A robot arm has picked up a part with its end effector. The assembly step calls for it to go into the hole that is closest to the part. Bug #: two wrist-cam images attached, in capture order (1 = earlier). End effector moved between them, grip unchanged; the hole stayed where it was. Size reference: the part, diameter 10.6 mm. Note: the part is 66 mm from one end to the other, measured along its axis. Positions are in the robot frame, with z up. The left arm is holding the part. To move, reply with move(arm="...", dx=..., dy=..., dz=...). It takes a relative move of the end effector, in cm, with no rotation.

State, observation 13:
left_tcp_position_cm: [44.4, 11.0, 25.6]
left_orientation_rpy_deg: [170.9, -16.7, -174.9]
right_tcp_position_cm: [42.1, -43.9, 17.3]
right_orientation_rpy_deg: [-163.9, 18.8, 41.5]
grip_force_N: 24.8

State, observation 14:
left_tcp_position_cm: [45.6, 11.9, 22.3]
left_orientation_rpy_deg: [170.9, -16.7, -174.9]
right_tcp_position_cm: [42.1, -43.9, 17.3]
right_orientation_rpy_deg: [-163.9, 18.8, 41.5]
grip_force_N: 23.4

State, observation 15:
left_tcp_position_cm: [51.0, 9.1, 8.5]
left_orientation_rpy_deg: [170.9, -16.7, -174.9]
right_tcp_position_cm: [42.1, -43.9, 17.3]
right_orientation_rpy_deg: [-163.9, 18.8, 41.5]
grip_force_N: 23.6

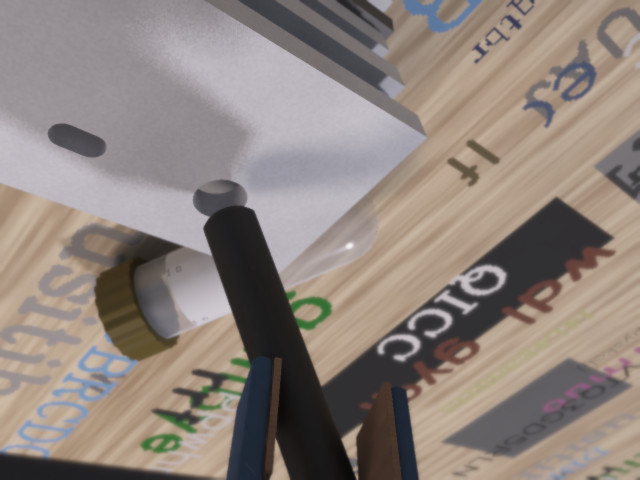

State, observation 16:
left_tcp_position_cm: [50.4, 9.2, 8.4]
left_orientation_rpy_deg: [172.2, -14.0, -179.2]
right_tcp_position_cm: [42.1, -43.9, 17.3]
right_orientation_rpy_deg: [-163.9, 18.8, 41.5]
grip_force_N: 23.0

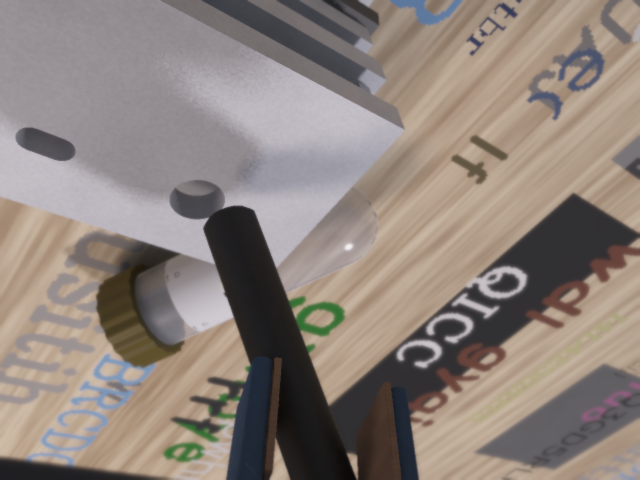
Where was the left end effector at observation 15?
[51.0, 9.1, 8.5]
